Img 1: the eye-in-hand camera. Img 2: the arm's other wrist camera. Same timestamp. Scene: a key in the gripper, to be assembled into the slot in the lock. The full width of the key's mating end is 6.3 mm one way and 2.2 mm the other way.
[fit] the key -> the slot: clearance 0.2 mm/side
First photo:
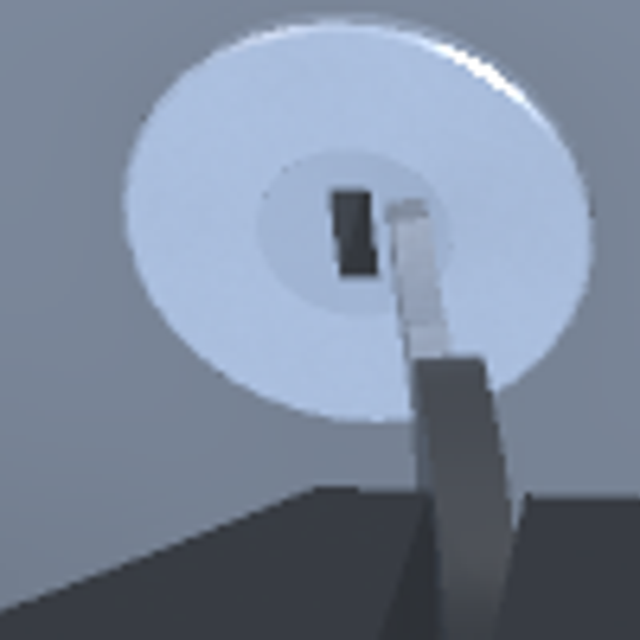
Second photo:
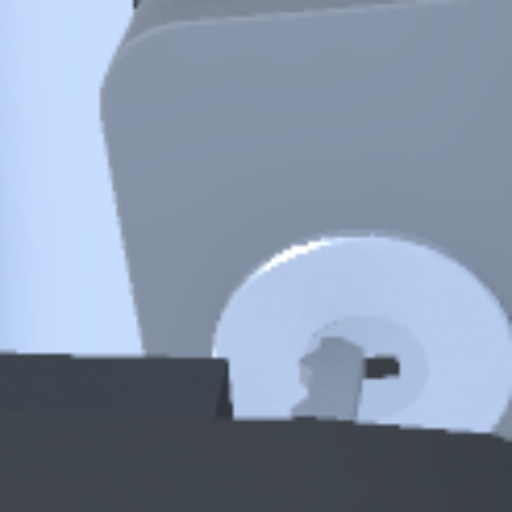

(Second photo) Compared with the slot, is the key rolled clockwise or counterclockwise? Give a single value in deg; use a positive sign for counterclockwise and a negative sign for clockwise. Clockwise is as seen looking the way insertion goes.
-4
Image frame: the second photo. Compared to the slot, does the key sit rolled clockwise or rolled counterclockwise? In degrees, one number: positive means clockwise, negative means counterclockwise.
4
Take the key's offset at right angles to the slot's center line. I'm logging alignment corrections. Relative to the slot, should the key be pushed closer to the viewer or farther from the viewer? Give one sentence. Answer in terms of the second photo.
It should be pushed farther from the viewer.
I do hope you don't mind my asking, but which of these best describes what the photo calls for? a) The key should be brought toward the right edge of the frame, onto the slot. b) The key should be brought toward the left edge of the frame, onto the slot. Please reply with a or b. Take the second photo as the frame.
a
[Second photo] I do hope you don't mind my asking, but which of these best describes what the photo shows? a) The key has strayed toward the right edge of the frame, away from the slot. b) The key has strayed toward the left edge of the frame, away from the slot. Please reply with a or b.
b
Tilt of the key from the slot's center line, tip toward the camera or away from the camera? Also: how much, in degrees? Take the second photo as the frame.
away, 10°
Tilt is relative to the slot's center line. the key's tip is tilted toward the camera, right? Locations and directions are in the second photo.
no
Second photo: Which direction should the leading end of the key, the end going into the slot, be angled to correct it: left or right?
left
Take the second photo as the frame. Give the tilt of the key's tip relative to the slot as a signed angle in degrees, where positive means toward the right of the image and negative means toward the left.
+2°
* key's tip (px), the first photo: (406,213)
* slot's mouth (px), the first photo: (354,234)
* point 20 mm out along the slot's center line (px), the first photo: (310,400)
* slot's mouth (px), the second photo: (364,368)
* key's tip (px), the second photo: (333,348)
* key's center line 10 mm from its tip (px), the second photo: (324,386)
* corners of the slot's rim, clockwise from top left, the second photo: (329,360), (397,354), (400,376), (332,381)
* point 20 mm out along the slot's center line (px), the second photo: (358,482)
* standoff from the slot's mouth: 1.9 mm
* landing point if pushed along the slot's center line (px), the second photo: (334,338)
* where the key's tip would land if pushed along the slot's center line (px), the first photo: (410,198)
